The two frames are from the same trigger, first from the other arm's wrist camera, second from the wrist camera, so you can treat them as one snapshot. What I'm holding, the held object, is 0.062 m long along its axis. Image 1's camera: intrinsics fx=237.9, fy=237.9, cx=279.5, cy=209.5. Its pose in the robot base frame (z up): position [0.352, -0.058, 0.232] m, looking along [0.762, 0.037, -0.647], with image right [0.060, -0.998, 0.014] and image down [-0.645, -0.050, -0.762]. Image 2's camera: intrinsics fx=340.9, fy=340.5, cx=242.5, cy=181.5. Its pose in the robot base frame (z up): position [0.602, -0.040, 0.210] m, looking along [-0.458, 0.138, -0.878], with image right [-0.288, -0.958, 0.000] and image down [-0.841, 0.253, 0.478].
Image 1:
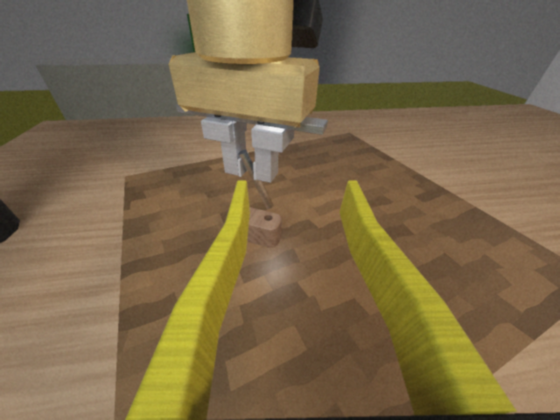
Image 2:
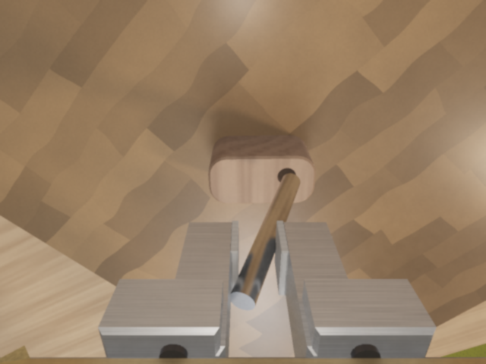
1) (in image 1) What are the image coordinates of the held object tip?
(270, 206)
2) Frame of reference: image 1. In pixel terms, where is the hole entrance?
(268, 217)
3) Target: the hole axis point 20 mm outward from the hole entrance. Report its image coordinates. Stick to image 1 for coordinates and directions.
(268, 202)
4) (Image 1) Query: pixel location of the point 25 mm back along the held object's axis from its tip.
(259, 186)
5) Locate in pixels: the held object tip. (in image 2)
(291, 181)
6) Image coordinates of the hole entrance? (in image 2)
(286, 176)
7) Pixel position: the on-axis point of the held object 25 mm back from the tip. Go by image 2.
(275, 219)
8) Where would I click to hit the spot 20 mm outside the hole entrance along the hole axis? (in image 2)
(292, 199)
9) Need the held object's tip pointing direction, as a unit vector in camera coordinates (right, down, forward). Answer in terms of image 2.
[0.33, -0.55, 0.76]
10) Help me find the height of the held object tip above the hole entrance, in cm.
1.20 cm
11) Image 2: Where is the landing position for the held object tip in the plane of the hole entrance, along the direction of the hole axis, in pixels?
(288, 168)
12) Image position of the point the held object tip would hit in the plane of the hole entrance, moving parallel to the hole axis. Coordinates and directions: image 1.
(270, 215)
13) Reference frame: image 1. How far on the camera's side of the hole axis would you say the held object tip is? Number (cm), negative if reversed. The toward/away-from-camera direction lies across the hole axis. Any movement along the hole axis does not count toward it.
-0.36
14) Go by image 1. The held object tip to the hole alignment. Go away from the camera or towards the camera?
Towards
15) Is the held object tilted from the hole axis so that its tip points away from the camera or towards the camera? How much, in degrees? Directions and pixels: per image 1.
Towards, 1°
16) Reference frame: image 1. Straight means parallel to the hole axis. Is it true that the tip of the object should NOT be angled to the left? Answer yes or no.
no
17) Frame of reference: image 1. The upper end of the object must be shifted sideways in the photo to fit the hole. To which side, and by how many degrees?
Right, 21°
